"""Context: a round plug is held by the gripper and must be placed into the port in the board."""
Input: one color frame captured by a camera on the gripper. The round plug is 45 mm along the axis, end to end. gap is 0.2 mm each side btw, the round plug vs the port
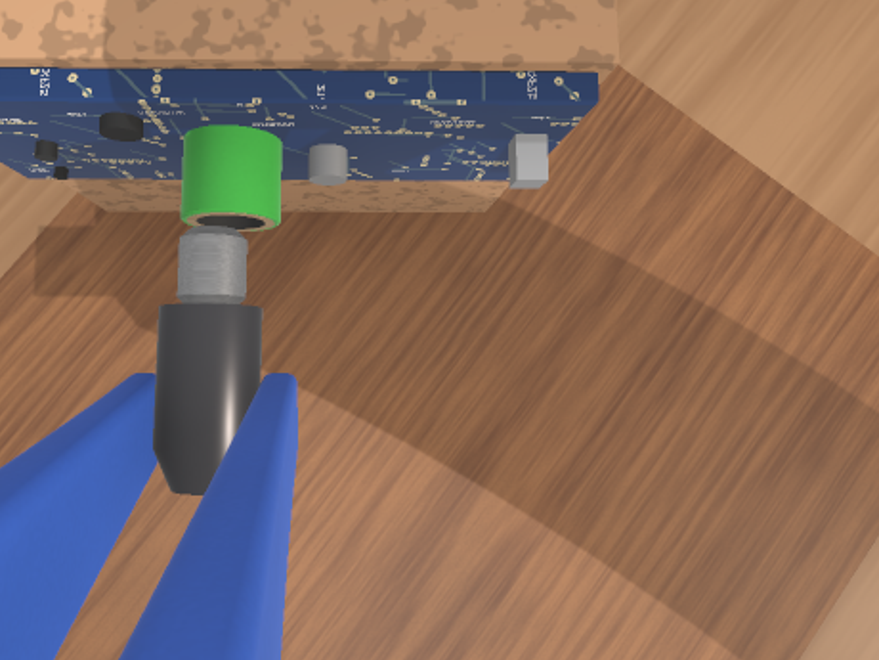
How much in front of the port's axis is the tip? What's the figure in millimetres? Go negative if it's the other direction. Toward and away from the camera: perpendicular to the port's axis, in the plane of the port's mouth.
-1.0
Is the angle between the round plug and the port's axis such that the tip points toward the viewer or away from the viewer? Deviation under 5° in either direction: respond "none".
none
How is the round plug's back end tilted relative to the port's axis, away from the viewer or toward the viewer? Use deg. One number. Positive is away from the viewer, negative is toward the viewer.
0.0
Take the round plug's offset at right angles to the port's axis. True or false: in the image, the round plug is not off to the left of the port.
False
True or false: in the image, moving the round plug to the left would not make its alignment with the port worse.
False
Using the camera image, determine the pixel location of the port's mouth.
(231, 222)
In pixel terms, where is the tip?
(213, 230)
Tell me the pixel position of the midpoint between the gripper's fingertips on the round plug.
(215, 410)
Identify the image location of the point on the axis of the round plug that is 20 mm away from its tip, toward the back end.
(210, 341)
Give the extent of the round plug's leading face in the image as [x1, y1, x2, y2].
[190, 225, 237, 234]
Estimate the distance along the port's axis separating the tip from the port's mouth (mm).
1.4
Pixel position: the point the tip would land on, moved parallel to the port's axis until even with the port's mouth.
(214, 222)
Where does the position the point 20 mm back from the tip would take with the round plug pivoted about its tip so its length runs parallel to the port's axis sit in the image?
(210, 341)
